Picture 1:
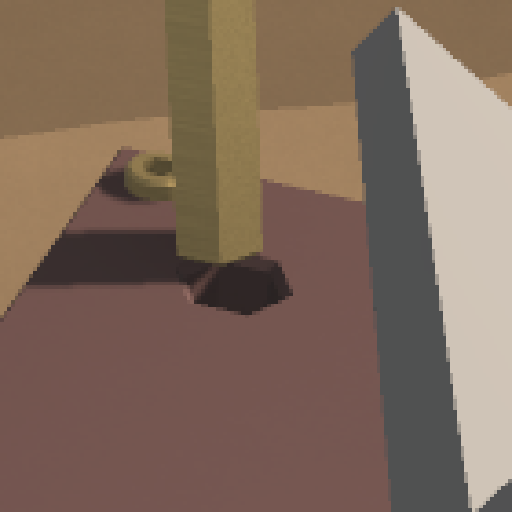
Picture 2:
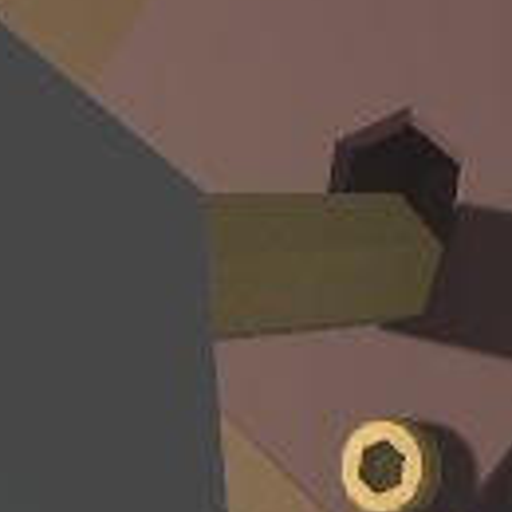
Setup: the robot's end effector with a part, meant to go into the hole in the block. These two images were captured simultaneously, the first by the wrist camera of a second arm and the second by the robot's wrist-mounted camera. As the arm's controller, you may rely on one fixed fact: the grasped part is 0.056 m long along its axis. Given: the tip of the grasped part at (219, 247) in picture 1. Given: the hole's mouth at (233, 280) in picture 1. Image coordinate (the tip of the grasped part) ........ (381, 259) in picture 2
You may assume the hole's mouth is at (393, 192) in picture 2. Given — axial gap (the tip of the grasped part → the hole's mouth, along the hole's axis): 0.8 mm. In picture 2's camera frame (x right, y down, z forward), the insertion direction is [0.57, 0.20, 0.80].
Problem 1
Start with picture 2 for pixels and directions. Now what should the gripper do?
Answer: Tilt the part's tail end 7.1° up in the image and 6.5° away from the camera, pivoting on its tip. Turn it 11.4° counterclockwise, as seen from its tail end. Shift the part 4.3 mm up in the image and 0.9 mm away from the camera. Then push it straight in.
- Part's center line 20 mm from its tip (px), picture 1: (210, 39)
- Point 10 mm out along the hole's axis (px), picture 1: (244, 184)
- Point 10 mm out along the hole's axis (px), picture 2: (314, 168)
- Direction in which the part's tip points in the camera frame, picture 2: [0.51, 0.06, 0.86]
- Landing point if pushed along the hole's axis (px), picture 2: (387, 261)
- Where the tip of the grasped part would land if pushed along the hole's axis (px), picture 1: (218, 254)
